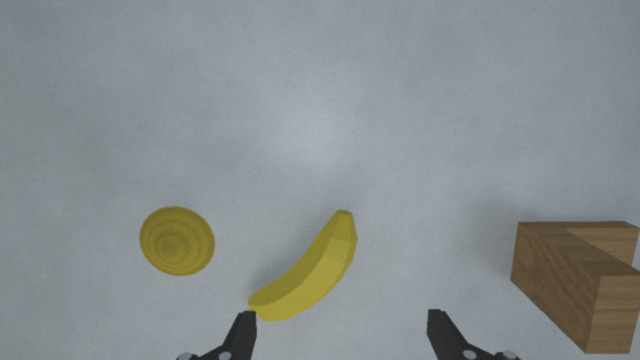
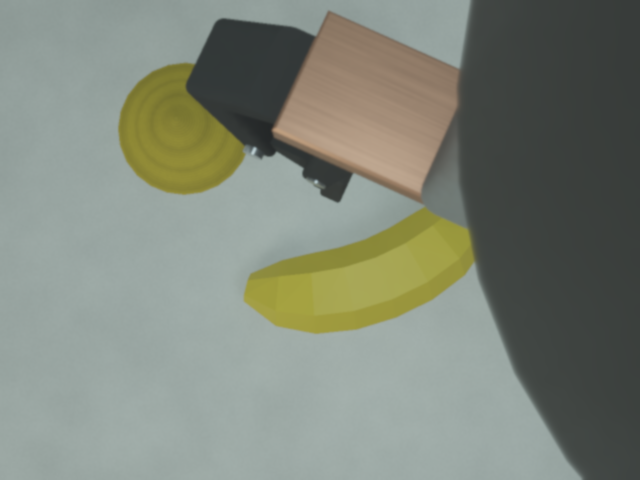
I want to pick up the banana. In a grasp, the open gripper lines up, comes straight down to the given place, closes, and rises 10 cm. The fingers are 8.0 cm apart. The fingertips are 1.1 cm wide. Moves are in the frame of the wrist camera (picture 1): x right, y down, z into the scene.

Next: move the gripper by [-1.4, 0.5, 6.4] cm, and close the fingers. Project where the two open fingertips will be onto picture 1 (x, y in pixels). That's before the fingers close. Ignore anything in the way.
[253, 291] and [376, 290]

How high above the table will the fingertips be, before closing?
2.2 cm

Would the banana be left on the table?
Yes.

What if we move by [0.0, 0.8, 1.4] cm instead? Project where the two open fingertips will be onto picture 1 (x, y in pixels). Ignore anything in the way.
[261, 327] and [418, 326]

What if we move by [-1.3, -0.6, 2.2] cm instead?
[239, 294] and [389, 293]

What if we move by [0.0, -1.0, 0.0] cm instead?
[256, 302] and [426, 300]

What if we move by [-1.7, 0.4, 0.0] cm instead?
[220, 331] and [390, 329]

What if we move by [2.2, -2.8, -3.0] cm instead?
[300, 281] and [507, 280]
